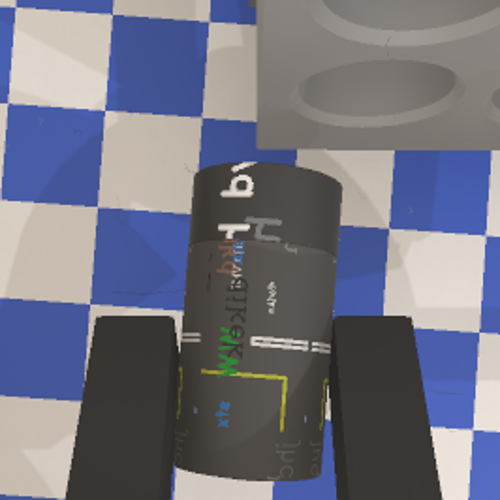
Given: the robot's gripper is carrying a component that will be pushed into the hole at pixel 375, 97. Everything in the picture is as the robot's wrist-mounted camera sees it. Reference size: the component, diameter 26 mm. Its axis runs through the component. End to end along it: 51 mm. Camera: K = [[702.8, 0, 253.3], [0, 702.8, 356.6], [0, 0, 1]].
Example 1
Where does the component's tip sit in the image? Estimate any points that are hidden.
[268, 183]
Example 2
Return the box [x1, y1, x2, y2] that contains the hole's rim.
[298, 64, 455, 124]
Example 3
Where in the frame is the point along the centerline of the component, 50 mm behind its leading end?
[246, 469]
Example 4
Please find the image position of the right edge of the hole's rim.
[454, 94]
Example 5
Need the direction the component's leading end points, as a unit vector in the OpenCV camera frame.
[0.08, -1.00, 0.02]
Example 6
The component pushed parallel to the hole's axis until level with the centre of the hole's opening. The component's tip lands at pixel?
[268, 86]
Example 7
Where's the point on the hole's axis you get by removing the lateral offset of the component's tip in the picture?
[376, 190]
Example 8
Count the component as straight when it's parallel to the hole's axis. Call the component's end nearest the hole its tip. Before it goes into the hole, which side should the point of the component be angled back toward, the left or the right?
It should be angled back toward the left.
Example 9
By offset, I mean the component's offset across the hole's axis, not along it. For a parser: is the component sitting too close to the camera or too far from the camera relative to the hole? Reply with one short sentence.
It is too close to the camera.
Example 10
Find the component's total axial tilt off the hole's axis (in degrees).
4°
